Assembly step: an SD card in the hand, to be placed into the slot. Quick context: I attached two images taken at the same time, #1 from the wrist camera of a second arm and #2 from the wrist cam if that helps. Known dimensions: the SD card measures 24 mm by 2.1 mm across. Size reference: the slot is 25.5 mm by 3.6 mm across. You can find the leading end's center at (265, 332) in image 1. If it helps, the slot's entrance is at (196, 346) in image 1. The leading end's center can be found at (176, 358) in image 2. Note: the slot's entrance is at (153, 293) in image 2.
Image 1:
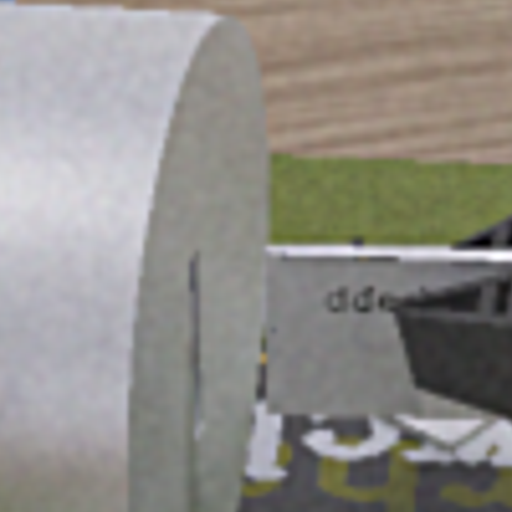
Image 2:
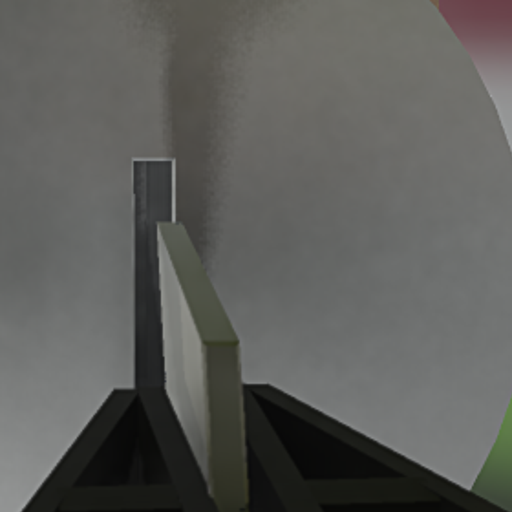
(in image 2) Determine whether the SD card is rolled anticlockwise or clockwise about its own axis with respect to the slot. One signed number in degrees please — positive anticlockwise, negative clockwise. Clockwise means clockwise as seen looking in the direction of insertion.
3

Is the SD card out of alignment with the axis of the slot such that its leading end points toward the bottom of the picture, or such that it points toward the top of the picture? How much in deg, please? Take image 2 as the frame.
0°

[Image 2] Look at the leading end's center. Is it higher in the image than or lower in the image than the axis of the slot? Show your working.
Leading end at (176, 358), slot at (153, 293)
Gap along the axis ≈ 8.9 mm
Pushed straight in, it lands at (155, 326)
Its miss has a component of 32.8 px toward the bottom of the picture
Scale that way ≈ 10.37 px/mm
Offset = 32.8 / 10.37 = 3.2 mm
Final answer: Lower
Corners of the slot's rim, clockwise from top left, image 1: (196, 251), (202, 423), (196, 438), (190, 265)
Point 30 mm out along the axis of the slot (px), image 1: (433, 369)
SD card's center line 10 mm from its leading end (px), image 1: (346, 333)
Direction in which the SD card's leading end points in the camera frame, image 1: [-1.00, -0.03, -0.01]
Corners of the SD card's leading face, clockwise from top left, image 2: (156, 221), (181, 221), (196, 495), (171, 494)
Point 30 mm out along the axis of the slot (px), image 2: (245, 419)
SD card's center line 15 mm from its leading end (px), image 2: (196, 429)
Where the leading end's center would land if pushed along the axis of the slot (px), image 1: (195, 325)
